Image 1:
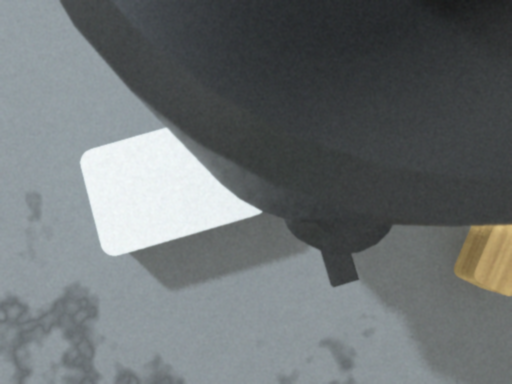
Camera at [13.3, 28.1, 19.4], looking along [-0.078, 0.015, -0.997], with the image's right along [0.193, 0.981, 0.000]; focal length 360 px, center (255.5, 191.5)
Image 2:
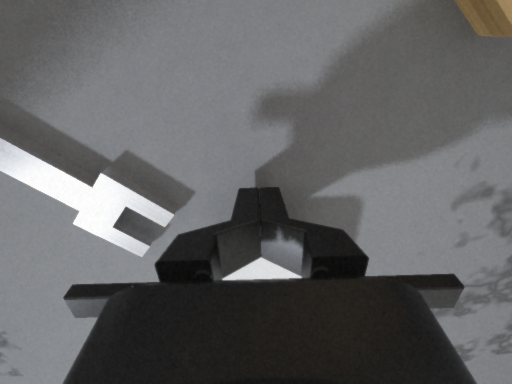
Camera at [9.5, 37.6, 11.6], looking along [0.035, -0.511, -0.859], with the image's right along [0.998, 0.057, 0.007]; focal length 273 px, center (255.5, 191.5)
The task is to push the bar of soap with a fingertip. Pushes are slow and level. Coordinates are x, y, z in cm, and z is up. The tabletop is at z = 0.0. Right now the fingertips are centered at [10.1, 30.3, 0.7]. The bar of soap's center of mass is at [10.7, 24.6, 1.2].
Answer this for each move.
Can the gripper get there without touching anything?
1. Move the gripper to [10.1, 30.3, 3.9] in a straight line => Yes.
